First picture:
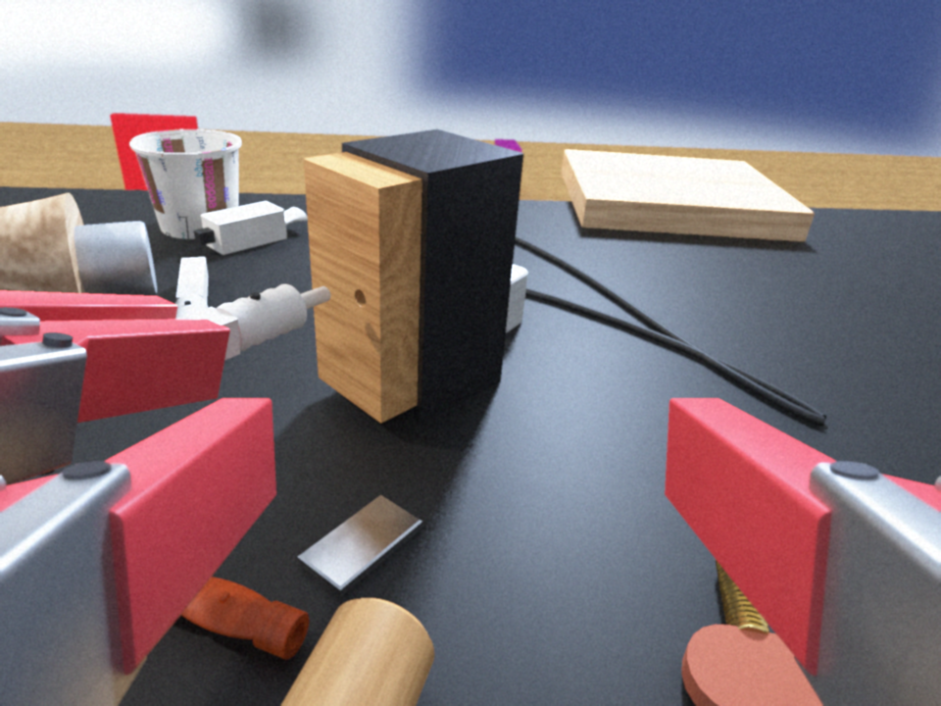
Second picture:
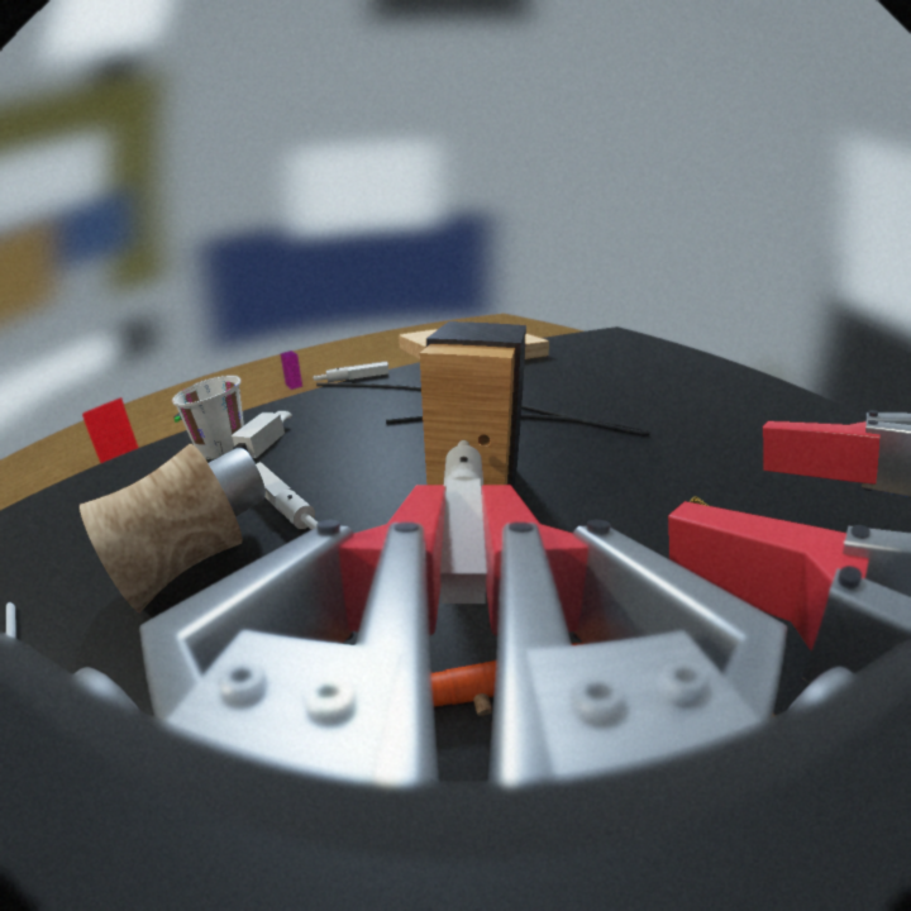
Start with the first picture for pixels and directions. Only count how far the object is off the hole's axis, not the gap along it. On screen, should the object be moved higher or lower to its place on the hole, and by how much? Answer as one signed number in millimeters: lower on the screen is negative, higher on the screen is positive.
-4.7 mm
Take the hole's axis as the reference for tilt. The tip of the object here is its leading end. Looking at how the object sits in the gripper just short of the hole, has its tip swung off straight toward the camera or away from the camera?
Its tip has swung 13° away from the camera.
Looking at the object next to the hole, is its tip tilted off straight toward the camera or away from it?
Its tip is tilted off away from the camera.
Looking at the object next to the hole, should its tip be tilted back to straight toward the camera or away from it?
Its tip should be tilted back toward the camera.
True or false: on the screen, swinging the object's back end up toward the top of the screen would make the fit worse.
False
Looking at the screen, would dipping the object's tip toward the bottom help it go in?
Yes
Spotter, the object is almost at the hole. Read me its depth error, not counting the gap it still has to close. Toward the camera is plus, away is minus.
-5.8 mm
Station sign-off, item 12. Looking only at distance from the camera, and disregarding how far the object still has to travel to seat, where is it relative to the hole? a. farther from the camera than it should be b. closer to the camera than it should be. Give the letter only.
a
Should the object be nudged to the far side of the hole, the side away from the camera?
No
